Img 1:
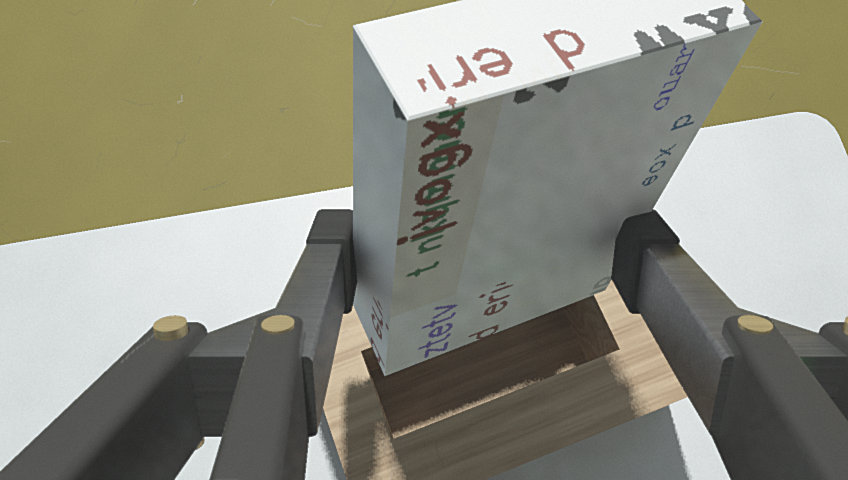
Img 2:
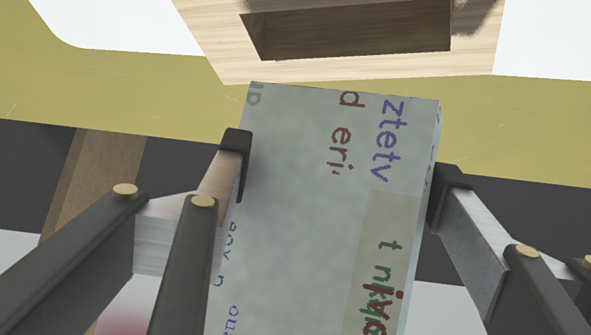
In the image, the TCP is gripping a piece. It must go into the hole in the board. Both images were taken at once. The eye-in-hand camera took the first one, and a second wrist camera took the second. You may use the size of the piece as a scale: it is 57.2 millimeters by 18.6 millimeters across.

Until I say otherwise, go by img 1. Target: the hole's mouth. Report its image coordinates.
(490,350)
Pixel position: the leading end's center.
(482,298)
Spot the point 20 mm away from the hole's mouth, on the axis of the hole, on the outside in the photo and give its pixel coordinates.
(498,333)
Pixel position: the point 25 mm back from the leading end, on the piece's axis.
(500,239)
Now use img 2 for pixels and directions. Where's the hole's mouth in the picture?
(345,32)
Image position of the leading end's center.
(345,100)
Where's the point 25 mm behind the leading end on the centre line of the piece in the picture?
(328,179)
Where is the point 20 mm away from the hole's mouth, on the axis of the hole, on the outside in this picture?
(340,87)
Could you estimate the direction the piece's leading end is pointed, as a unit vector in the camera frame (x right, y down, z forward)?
[0.22, -0.96, 0.17]
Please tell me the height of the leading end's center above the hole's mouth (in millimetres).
18.4
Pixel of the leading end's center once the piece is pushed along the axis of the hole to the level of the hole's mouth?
(350,52)
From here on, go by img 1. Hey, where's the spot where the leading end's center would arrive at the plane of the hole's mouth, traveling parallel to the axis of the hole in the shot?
(476,316)
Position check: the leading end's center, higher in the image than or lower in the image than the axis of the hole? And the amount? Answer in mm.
8.7 mm higher
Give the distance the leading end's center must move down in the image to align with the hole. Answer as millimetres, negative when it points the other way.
8.7
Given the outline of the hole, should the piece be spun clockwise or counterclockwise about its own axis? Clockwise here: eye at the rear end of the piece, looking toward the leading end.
Clockwise
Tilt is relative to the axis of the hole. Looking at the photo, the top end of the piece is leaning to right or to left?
right
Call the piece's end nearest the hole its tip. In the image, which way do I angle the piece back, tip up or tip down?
Tip up
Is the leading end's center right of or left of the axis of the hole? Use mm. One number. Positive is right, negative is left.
-3.3
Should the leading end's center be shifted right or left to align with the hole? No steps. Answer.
Right
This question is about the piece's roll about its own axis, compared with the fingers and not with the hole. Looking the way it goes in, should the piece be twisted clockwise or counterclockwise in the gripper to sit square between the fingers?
It should be twisted clockwise in the gripper.
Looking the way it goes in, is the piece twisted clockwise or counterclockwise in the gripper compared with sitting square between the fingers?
It's twisted counterclockwise in the gripper.
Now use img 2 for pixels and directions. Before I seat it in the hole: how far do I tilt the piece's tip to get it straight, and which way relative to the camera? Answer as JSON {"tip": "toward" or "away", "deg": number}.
{"tip": "away", "deg": 14}
